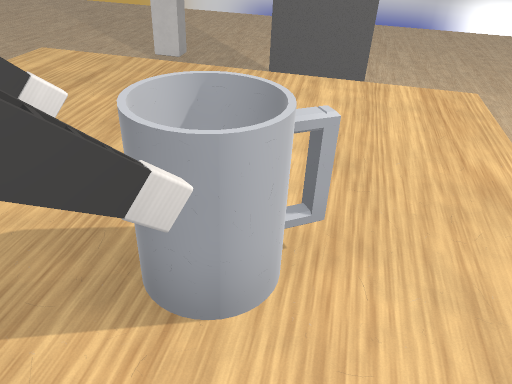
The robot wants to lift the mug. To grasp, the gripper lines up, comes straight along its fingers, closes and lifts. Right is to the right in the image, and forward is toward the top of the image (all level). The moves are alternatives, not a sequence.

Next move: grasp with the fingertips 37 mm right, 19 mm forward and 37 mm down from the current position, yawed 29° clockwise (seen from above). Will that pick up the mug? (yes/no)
yes

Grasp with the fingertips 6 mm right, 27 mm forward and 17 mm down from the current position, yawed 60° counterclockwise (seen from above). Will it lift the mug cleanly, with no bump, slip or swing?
No.

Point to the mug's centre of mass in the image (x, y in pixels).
(222, 200)

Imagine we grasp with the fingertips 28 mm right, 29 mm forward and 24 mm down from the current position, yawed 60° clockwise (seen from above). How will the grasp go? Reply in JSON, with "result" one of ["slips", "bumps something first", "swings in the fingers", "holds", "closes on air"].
{"result": "holds"}
